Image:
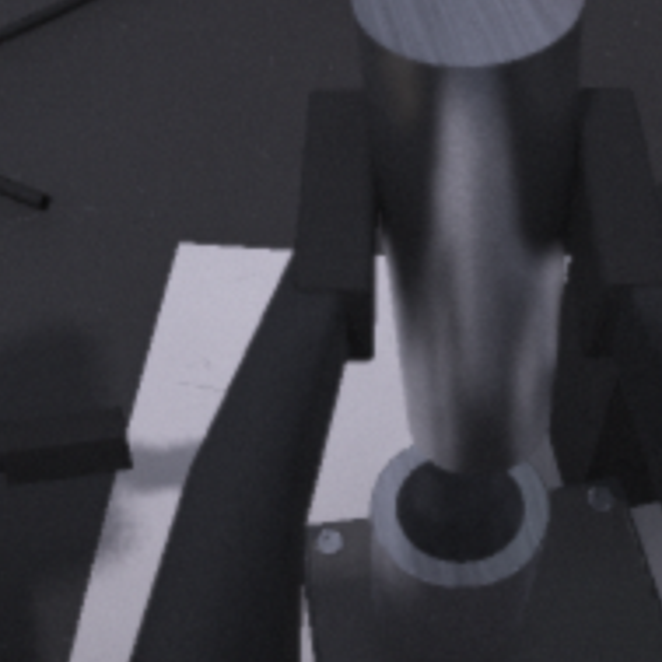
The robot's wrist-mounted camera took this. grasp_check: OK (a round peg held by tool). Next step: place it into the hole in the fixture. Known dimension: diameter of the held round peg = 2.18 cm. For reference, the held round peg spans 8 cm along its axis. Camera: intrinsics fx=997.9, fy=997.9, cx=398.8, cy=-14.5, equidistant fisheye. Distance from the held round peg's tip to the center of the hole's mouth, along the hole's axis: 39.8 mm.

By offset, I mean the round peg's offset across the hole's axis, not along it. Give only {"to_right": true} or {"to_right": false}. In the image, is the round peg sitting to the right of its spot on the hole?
{"to_right": true}
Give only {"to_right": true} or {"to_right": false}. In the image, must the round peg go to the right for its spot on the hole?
{"to_right": false}
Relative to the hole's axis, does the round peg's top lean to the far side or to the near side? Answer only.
Near side
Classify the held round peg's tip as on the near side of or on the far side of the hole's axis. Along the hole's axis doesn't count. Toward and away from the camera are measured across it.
Near side
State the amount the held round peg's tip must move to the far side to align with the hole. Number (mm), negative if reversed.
4.0
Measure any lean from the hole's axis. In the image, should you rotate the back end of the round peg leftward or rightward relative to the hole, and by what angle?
Rightward, 3.6°
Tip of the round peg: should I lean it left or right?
Left.
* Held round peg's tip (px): (478, 412)
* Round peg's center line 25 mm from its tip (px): (477, 322)
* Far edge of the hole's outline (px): (467, 453)
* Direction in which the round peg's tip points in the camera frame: [0.07, 0.80, 0.60]
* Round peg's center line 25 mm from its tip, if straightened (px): (490, 312)
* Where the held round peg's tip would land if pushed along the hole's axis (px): (464, 525)
